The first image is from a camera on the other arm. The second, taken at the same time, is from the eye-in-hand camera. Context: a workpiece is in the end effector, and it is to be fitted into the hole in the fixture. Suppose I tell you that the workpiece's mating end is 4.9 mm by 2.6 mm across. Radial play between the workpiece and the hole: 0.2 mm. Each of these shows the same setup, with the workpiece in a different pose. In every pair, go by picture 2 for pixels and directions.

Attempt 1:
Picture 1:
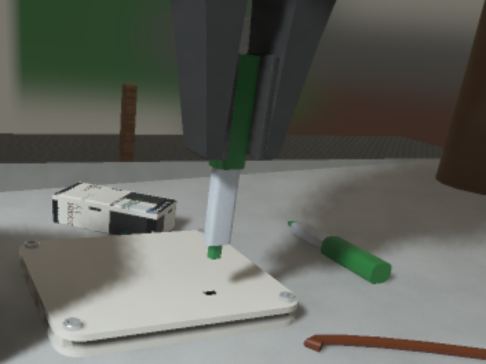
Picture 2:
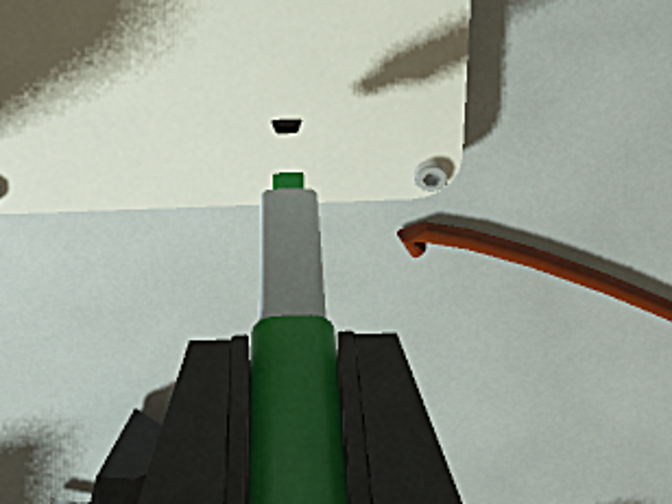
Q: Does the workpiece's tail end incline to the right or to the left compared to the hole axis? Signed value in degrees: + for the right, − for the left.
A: 0
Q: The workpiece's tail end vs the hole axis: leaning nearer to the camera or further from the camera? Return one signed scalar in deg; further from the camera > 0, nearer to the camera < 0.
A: 0
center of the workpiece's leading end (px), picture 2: [288, 178]
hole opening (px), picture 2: [286, 126]
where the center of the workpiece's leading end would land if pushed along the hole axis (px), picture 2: [286, 126]
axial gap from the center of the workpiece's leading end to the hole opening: 13.6 mm

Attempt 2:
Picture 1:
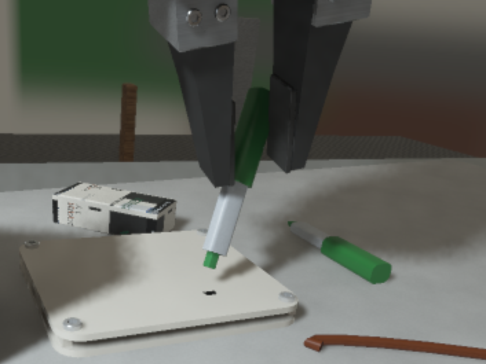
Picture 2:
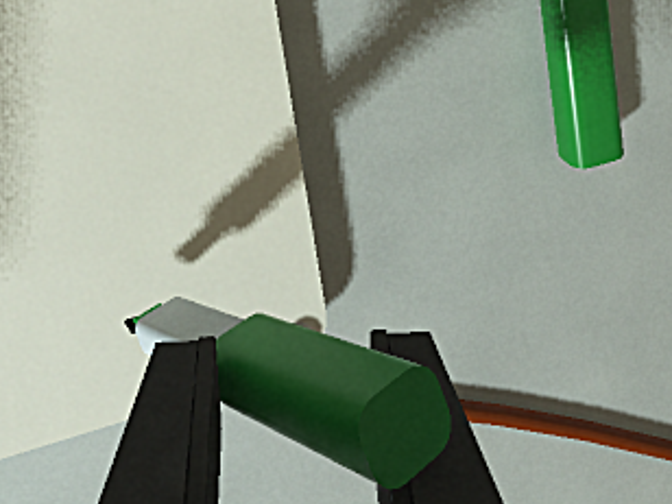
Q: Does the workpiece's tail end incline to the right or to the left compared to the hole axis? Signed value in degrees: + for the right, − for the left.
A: 21
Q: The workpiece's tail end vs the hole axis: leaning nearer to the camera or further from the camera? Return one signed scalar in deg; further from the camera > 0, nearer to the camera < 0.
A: -18
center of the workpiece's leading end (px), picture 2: [149, 318]
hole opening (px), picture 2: [141, 323]
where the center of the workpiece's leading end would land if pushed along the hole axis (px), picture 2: [144, 292]
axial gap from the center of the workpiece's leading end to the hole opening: 7.4 mm

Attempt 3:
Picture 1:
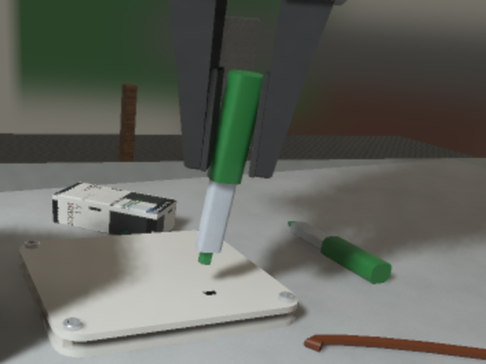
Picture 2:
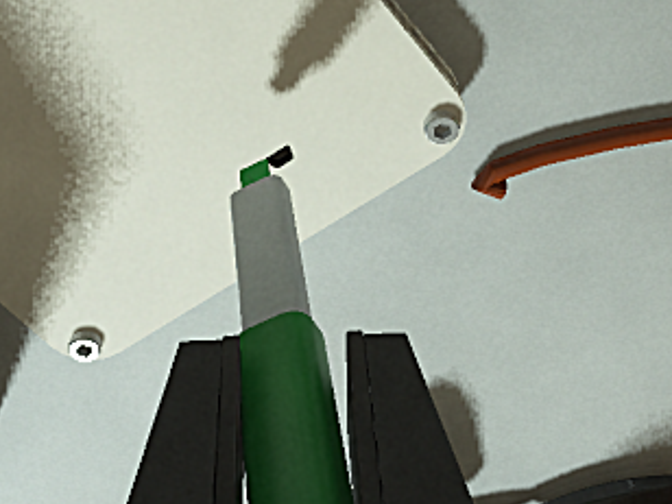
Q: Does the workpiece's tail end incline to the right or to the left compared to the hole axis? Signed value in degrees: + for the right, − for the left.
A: 6
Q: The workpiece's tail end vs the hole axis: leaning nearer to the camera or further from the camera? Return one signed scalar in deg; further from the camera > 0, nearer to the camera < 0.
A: 4
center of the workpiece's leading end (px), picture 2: [256, 169]
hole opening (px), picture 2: [280, 158]
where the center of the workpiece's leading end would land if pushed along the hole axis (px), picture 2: [256, 134]
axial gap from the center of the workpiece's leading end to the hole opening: 9.0 mm

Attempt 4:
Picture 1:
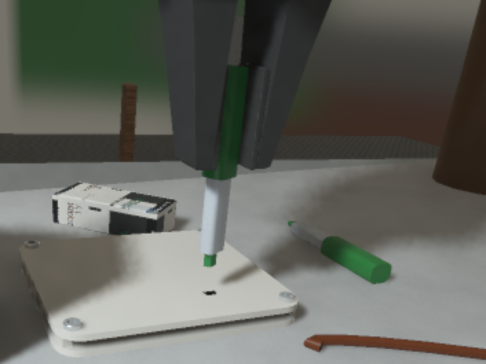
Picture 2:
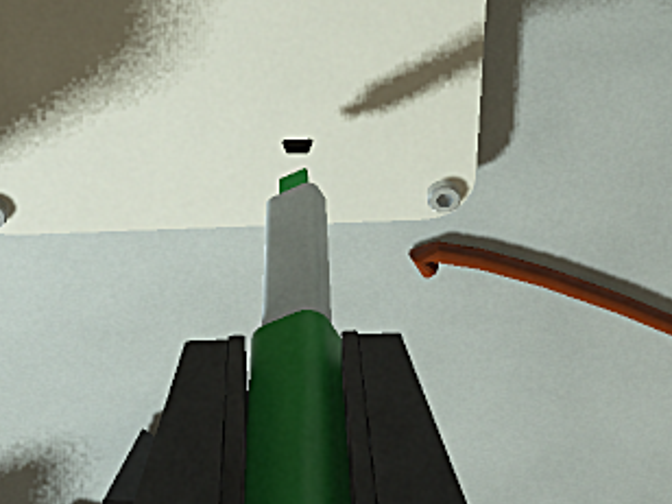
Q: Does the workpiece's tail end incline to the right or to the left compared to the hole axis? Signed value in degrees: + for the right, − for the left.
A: -1
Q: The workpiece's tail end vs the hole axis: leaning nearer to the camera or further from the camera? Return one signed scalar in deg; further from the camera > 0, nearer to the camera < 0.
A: 0
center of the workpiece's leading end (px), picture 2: [296, 178]
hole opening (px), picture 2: [297, 146]
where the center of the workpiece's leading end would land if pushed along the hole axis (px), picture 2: [294, 138]
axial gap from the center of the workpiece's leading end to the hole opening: 10.2 mm

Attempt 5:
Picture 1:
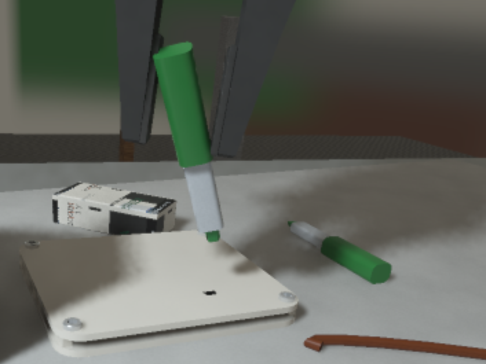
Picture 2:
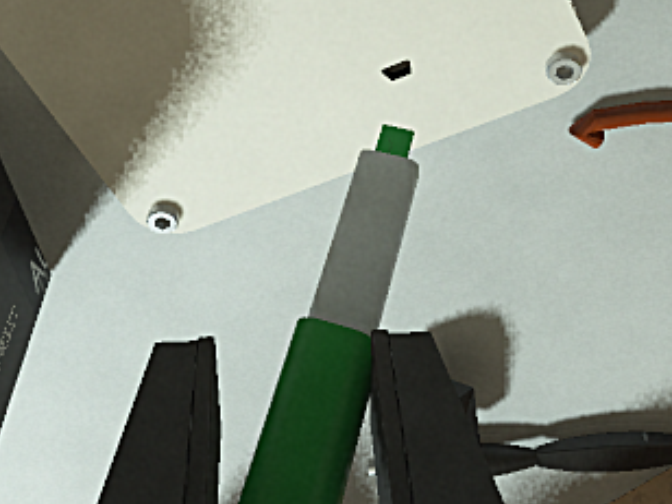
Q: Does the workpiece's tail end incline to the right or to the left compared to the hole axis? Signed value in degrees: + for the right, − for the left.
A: -18
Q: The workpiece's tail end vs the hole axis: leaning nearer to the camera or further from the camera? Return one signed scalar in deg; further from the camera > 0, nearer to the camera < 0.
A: 15
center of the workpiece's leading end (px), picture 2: [398, 132]
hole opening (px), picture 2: [398, 71]
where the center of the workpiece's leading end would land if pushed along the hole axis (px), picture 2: [392, 55]
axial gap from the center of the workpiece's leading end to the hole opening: 19.0 mm
